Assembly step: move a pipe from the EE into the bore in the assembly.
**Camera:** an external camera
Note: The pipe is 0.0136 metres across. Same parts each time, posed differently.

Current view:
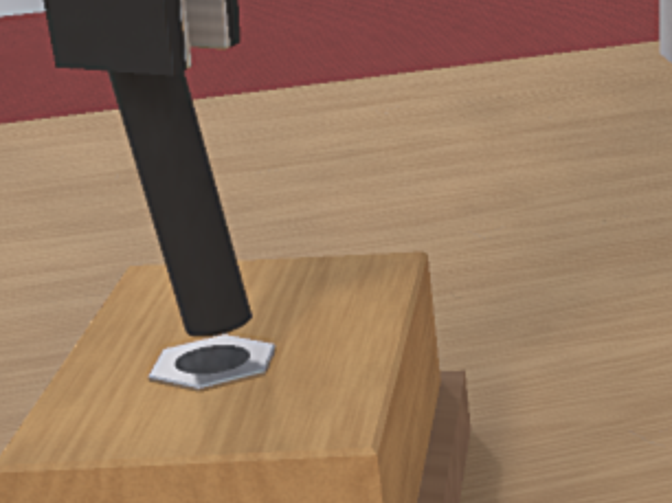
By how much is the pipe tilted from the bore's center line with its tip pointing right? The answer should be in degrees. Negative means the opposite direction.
+6.4

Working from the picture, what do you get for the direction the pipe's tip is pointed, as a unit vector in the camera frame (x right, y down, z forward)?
[0.16, 0.87, 0.48]

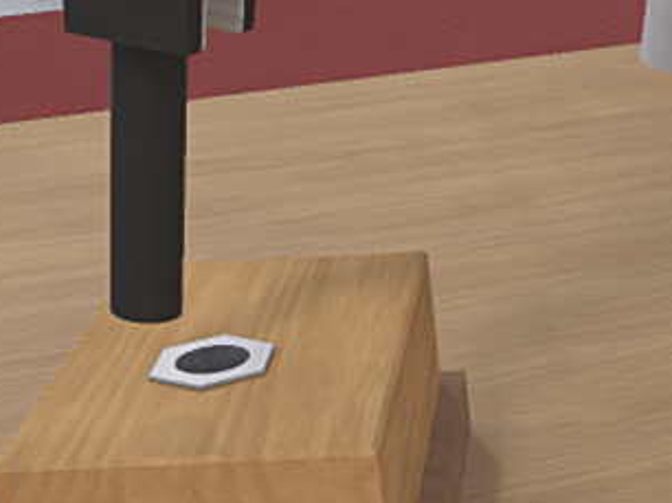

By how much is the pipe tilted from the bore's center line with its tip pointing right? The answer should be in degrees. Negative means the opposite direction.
-9.9

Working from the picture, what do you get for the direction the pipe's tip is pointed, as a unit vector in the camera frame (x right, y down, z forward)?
[-0.13, 0.88, 0.45]

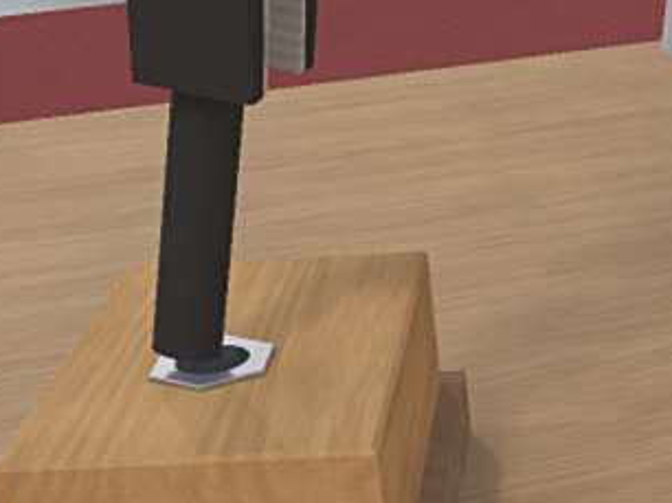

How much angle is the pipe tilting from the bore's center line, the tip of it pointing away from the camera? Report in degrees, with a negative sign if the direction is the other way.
-2.4

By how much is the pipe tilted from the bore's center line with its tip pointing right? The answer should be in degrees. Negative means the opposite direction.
-13.4

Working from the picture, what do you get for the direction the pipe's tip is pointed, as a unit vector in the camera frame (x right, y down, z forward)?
[-0.17, 0.92, 0.36]

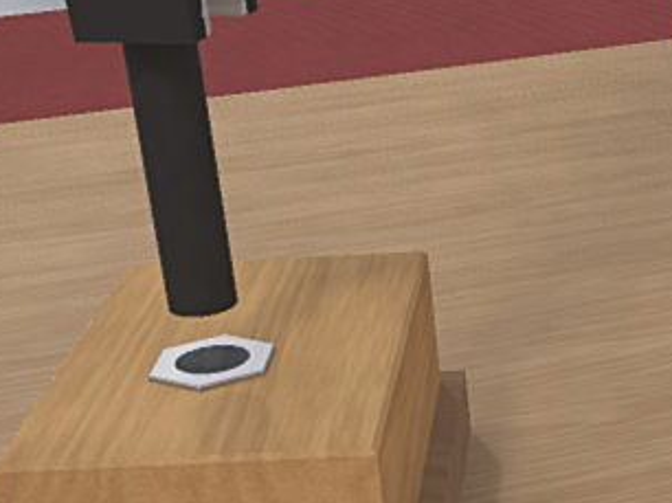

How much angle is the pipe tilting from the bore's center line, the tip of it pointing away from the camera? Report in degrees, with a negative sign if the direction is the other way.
0.0

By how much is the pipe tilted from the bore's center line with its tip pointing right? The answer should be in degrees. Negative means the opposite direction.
0.0

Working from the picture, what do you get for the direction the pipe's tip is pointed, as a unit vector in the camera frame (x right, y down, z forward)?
[0.05, 0.89, 0.46]

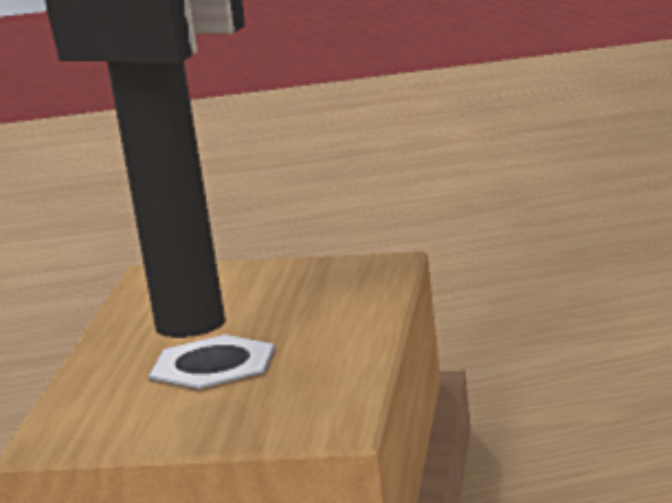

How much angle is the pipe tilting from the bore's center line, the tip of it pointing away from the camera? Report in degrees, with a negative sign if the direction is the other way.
0.0

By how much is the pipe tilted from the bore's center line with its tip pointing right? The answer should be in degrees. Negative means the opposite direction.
0.0

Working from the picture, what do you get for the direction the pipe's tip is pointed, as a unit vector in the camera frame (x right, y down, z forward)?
[0.05, 0.89, 0.46]

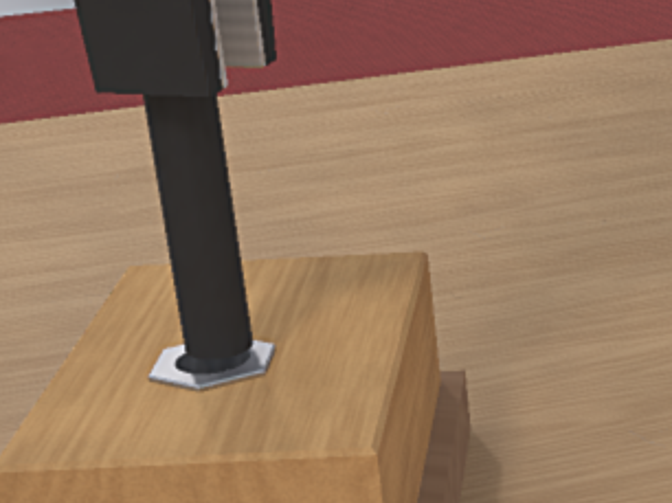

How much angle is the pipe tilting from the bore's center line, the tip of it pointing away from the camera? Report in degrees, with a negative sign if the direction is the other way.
-0.2

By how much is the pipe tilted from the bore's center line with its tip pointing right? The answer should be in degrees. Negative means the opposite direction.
-0.4

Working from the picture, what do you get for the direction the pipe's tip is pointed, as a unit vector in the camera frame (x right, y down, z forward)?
[0.04, 0.89, 0.45]

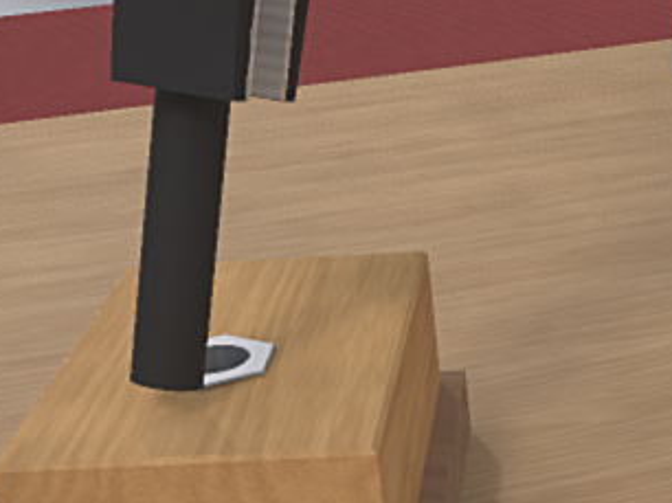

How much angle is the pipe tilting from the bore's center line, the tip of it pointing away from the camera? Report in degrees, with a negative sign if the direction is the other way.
-9.6

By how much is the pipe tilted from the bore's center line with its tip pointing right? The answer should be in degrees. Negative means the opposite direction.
-14.5

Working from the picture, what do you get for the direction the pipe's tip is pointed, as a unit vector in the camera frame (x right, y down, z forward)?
[-0.15, 0.96, 0.24]

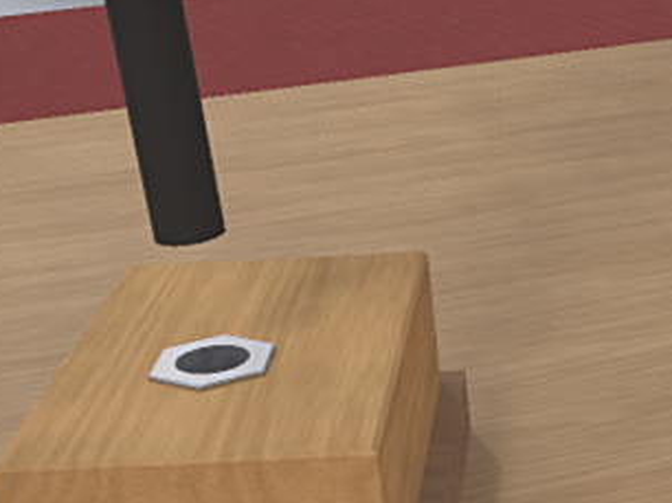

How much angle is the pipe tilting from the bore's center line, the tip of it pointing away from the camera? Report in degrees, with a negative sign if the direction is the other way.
-1.4

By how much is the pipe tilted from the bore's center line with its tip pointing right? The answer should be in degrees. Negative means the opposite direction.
+1.7

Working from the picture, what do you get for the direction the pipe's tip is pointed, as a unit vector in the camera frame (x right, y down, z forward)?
[0.08, 0.89, 0.44]
